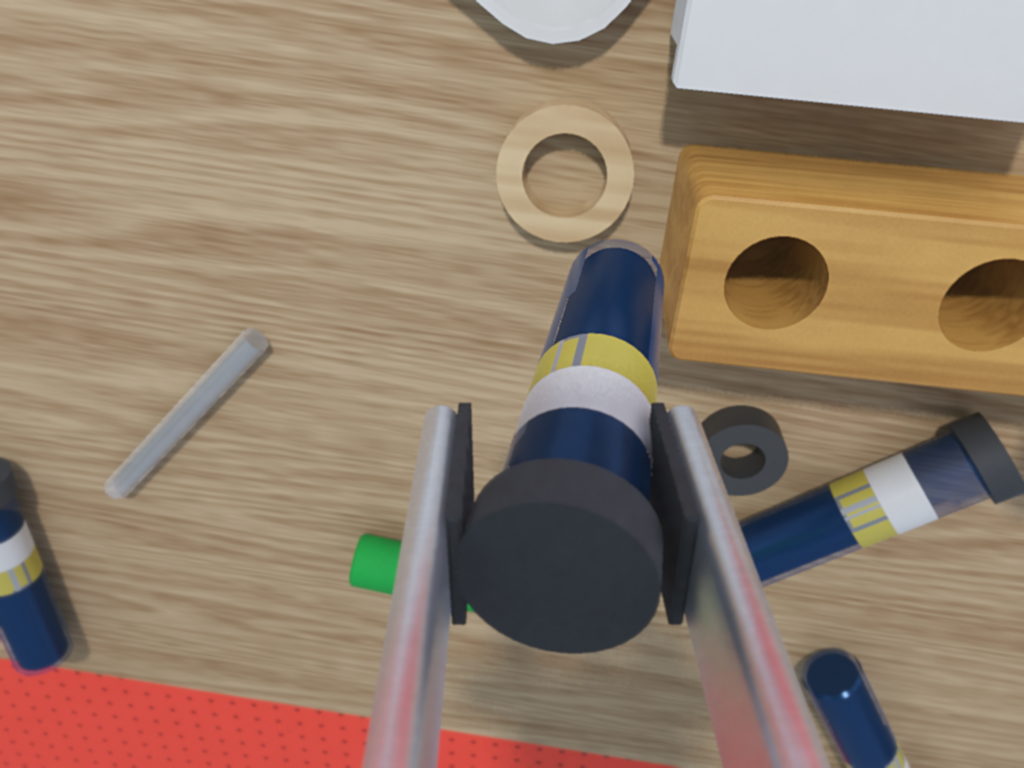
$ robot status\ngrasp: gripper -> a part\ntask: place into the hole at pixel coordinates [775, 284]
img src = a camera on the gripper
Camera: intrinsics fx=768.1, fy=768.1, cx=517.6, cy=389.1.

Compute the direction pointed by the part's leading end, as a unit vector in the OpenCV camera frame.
[0.19, -0.52, 0.83]

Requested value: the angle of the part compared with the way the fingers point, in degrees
11°

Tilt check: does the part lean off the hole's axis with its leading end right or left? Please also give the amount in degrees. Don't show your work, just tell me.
Right, 5°

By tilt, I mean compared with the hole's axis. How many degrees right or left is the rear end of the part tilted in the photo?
5° left.

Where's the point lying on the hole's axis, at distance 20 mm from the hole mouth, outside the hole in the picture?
(794, 324)

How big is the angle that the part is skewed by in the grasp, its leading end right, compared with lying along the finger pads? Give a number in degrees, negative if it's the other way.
11

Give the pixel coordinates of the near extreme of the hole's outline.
(766, 238)

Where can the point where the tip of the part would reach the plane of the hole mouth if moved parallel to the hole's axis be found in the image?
(615, 281)

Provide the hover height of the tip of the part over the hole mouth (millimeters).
1.1 mm

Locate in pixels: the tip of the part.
(615, 283)

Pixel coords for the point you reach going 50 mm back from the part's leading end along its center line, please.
(592, 400)

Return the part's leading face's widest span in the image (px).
87 px

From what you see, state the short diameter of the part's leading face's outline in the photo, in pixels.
79 px
